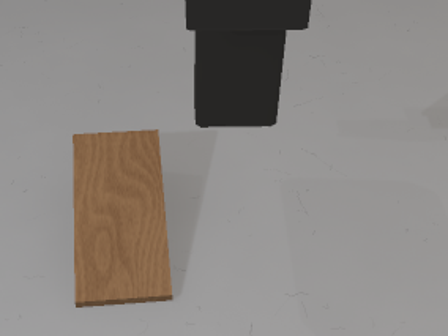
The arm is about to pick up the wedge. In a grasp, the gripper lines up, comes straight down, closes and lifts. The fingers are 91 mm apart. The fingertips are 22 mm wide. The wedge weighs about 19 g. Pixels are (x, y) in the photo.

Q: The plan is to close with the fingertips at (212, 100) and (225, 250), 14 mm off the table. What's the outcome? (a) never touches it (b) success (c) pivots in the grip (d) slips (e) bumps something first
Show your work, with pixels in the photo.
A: Way in: clear.
Between the pads: nothing. They close 11 mm to the side of it.
Answer: a
